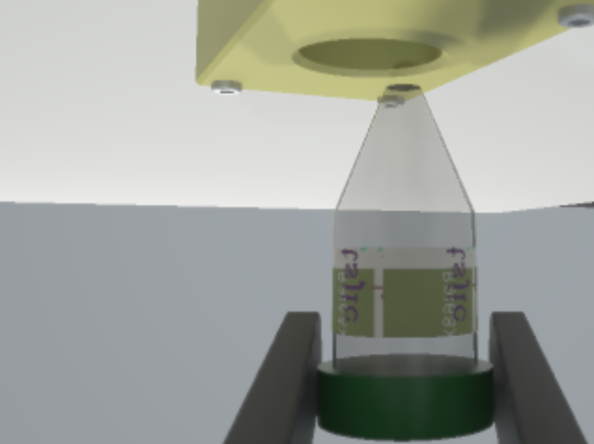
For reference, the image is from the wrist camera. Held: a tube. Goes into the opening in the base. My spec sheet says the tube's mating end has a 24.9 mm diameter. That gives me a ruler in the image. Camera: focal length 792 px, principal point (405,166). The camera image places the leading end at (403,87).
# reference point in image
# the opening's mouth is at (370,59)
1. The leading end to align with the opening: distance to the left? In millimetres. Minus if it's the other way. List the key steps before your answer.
Leading end at (403,87), opening at (370,59)
Gap along the axis ≈ 5.8 mm
Pushed straight in, it lands at (403,55)
Its miss has a component of 32.4 px to the right
Scale that way ≈ 5.56 px/mm
Offset = 32.4 / 5.56 = 5.8 mm
=> +5.8
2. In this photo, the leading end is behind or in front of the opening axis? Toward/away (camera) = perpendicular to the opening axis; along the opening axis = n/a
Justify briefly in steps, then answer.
Leading end at (403,87), opening at (370,59)
Gap along the axis ≈ 5.8 mm
Pushed straight in, it lands at (403,55)
Its miss has a component of 4.4 px toward the viewer
Scale that way ≈ 1.4 px/mm
Offset = 4.4 / 1.4 = 3.1 mm
=> In front
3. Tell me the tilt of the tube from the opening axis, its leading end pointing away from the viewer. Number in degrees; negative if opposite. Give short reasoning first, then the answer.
If it were straight, the tube would be seen about 78° from end-on
It's seen about 78° from end-on
Its tail end leans 78 - 78 = 0°
=> 0
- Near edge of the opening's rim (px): (369,40)
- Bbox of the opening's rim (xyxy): [299, 40, 442, 76]
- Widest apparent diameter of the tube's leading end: 35 px
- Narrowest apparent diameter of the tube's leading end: 7 px
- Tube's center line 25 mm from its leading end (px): (404,228)
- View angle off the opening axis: 76 degrees
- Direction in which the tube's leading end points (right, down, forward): [-0.01, -0.99, 0.11]
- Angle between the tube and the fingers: 66 degrees
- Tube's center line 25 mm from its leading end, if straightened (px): (403,228)
